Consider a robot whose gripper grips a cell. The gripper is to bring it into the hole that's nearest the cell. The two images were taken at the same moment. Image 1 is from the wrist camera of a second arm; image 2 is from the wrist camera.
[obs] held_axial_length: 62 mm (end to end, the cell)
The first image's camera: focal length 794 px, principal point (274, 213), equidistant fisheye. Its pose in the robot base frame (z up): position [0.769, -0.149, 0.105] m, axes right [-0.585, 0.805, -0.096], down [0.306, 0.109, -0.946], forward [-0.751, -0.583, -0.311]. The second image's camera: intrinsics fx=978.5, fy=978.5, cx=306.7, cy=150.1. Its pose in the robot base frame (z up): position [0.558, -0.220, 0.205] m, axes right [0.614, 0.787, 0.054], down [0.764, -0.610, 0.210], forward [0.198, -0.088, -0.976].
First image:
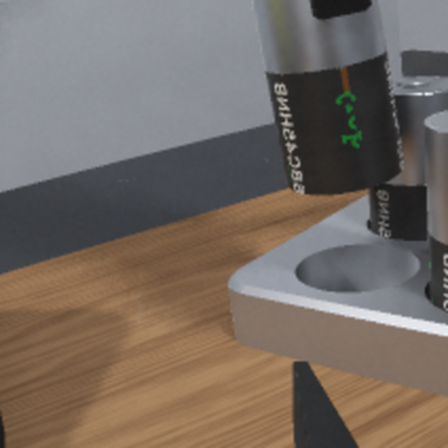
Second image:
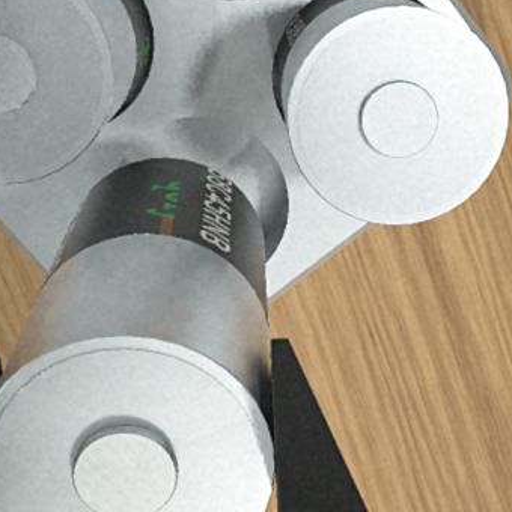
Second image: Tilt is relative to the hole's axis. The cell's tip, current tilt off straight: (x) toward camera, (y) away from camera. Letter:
x

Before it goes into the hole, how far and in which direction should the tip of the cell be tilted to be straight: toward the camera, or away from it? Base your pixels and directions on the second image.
5° away from the camera

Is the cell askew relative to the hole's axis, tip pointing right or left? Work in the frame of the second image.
Left

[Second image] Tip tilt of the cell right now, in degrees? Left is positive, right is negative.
+2°

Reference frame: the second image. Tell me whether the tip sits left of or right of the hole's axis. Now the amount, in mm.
Left, 3.6 mm

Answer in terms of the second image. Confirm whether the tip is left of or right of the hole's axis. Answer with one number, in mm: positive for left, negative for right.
3.6

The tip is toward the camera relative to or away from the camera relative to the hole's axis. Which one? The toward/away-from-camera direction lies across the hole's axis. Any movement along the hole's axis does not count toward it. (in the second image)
Away

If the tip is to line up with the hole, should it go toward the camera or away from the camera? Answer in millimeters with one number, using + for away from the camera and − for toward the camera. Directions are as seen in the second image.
-1.2
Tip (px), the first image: (345, 174)
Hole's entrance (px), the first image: (357, 266)
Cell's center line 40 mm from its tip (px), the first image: (321, 33)
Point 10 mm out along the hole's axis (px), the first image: (355, 233)
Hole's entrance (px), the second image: (198, 206)
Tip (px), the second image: (167, 249)
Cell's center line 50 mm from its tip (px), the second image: (136, 414)
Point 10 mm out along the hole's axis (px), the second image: (195, 220)
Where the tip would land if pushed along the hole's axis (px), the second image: (178, 207)
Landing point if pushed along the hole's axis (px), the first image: (351, 262)

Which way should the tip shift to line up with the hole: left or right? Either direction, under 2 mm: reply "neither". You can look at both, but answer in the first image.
neither

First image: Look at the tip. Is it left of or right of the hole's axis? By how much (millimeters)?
Left, 1.5 mm
